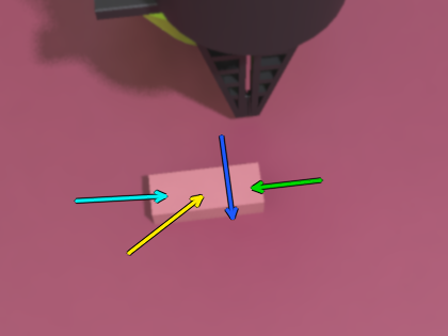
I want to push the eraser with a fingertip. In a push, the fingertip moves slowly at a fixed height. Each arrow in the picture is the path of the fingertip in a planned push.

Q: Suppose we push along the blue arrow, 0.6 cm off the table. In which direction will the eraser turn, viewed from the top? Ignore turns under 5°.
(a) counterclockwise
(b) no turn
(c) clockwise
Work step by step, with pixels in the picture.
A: The push goes from [221, 136] to [232, 217].
In the picture, it goes mostly down.
The center of mass is at [206, 193].
The push's line passes right of the center of mass.
Pushing down, right of the center of mass, turns it clockwise.
Answer: c
